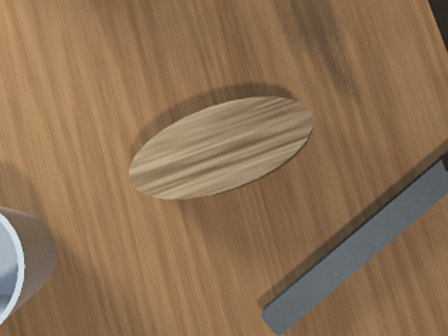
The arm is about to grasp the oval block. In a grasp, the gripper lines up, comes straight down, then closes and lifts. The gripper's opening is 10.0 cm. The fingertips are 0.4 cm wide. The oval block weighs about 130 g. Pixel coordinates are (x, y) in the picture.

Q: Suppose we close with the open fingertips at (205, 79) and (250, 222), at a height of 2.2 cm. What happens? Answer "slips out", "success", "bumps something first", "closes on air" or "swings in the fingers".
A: success
